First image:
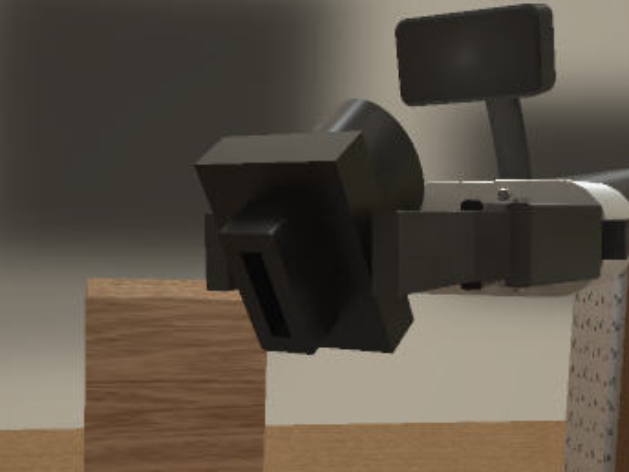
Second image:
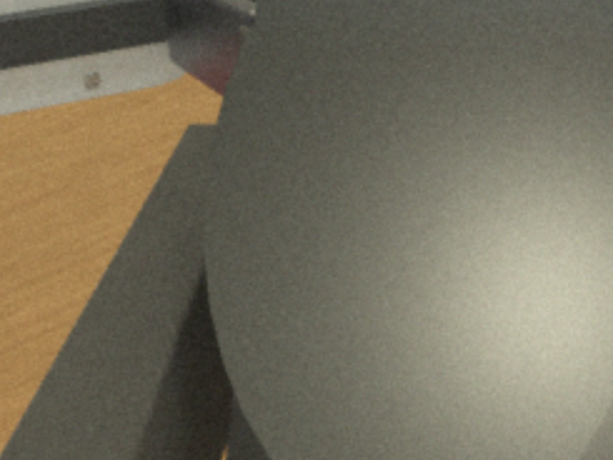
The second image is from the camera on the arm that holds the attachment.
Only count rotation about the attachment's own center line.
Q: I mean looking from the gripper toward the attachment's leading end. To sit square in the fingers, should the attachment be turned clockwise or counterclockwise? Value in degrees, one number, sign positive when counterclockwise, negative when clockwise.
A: 1

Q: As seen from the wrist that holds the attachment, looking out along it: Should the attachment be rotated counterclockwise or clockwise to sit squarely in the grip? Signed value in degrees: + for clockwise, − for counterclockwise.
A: -1

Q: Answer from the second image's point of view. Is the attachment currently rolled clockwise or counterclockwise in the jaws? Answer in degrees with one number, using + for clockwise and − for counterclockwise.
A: 1
